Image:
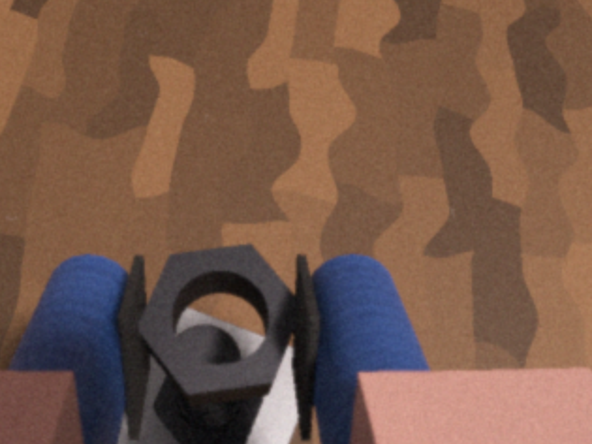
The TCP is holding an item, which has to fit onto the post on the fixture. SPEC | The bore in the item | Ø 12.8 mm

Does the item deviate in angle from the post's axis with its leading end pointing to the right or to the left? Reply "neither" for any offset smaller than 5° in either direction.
neither

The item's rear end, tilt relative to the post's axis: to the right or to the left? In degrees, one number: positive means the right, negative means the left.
0

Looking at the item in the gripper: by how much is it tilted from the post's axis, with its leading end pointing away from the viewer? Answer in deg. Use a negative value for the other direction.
2

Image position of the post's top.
(204,359)

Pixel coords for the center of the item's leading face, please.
(220,336)

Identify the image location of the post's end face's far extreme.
(201,323)

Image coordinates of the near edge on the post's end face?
(206,395)

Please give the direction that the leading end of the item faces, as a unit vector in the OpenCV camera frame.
[-0.01, 0.29, 0.96]

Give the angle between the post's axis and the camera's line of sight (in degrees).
15°

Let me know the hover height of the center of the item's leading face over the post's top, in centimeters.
0.9 cm

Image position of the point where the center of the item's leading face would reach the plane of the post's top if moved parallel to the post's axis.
(221,352)

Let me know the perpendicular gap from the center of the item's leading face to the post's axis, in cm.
0.3 cm

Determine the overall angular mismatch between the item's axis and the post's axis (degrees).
2°
